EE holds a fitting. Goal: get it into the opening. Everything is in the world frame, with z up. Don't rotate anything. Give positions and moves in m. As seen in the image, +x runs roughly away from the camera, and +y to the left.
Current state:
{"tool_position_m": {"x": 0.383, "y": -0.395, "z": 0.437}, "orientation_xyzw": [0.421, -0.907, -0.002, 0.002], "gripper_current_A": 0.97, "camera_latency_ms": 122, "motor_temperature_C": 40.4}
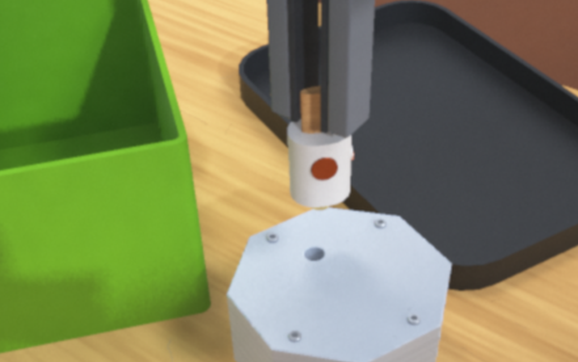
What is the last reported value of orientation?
[0.421, -0.907, -0.002, 0.002]
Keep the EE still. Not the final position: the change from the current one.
{"x": 0.000, "y": 0.000, "z": 0.000}
